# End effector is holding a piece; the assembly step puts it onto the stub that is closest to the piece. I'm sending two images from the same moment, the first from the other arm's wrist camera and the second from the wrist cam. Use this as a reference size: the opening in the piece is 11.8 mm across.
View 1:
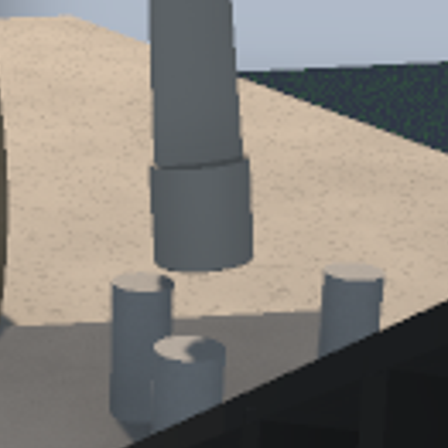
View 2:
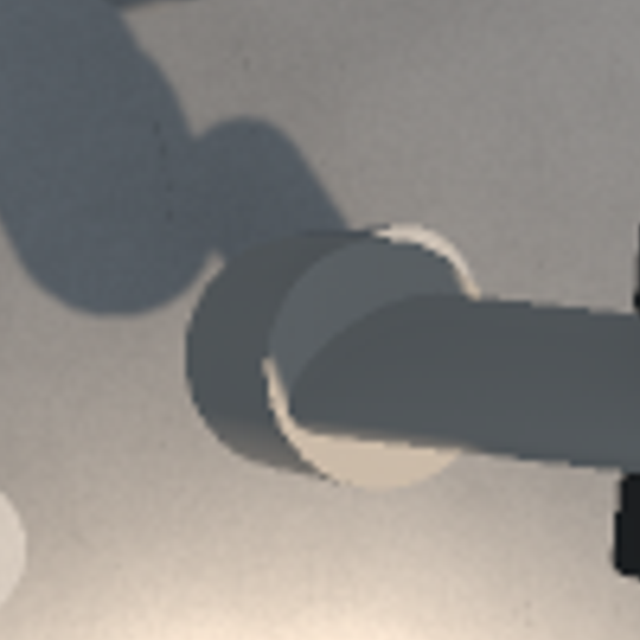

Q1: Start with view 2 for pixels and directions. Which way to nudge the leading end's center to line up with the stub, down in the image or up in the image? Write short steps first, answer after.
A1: Leading end at (293, 353), stub at (405, 296)
Gap along the axis ≈ 4.1 mm
Pushed straight on, it lands at (281, 351)
Its miss has a component of 63.3 px down in the image
Scale that way ≈ 12.3 px/mm
Offset = 63.3 / 12.3 = 5.1 mm
=> Up
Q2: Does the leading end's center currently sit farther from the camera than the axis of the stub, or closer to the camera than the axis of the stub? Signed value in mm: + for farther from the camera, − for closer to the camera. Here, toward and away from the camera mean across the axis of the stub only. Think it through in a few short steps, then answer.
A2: View 2: leading end at (293, 353), stub at (405, 296)
View 1: leading end at (204, 259), stub at (142, 281)
Let g be the gap along the axis, d the offset away from view 2's camera, and s the offset downward in view 2
s ≈ 5.1 mm
In view 2 it looks -8.7 mm out along the axis: 0.29 g + 0.96 d - 0.04 s = -8.7
In view 1 it looks 4.3 mm out along the axis: 0.95 g + 0.1 d + 0.3 s = 4.3
Solving: g = 4.0 mm, d = -10.1 mm
=> -10.1
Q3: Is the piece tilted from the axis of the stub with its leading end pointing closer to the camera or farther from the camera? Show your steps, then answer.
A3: If it were straight, the piece would be seen about 15° from end-on
It's seen about 21° from end-on
Its back end leans 21 - 15 = 6° farther from the camera, so its leading end points closer to the camera
=> Closer
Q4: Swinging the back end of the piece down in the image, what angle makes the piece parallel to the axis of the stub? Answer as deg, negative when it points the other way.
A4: 0
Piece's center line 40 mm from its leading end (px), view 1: (192, 39)
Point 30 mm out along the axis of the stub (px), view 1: (147, 121)
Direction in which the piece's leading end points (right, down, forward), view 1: [0.09, 0.93, 0.35]
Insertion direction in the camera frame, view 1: [0.00, 0.92, 0.40]
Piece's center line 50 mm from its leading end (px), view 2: (572, 385)
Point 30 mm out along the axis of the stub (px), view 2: (526, 300)
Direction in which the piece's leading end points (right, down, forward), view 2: [-0.45, 0.03, 0.89]
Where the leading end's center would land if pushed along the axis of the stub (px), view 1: (203, 280)
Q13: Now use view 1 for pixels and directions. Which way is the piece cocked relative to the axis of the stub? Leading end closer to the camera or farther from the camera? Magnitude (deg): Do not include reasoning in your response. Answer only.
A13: Closer, 2 deg
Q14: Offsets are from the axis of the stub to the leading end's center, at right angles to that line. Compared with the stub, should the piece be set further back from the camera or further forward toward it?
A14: Further forward
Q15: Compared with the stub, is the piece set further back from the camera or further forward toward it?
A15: Further back
